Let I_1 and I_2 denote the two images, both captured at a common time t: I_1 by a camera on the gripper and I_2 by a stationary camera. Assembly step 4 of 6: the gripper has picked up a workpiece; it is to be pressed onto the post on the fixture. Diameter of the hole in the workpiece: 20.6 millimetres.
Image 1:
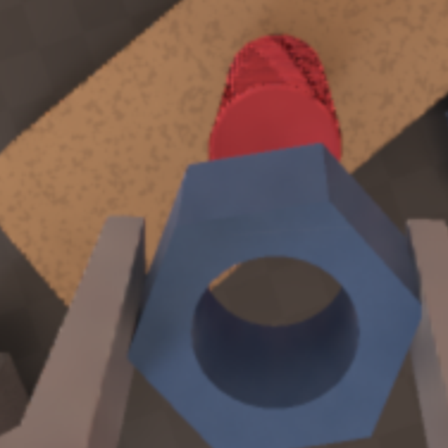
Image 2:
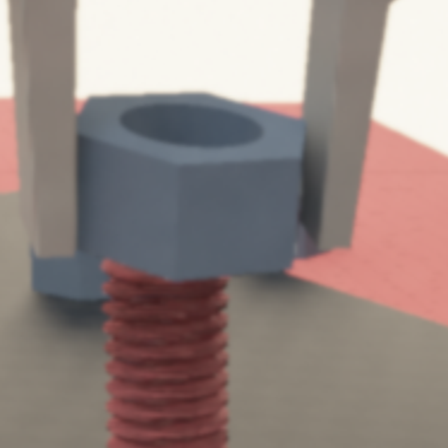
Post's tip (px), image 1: (275, 150)
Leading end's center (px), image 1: (275, 259)
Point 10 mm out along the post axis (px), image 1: (275, 170)
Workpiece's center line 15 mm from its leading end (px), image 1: (275, 323)
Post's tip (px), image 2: (166, 260)
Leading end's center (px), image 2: (187, 237)
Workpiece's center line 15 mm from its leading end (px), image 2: (191, 138)
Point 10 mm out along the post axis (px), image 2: (165, 196)
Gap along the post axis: 6.4 mm
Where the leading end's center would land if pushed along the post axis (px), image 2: (188, 280)
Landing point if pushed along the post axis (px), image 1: (275, 242)
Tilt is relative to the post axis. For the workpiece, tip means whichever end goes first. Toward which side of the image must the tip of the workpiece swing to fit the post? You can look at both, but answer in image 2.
Right
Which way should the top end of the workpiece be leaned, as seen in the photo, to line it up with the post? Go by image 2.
Left
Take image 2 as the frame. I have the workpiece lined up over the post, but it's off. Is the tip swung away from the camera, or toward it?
Away from the camera.
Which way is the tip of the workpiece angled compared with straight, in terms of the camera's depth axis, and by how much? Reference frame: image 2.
Away from the camera, 8.9°
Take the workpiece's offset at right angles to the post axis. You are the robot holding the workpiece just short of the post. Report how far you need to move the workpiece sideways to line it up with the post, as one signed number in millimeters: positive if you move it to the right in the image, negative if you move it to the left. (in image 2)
-3.2 mm
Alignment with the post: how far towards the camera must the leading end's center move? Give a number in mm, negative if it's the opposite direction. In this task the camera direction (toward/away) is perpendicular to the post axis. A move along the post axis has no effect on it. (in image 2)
-13.0
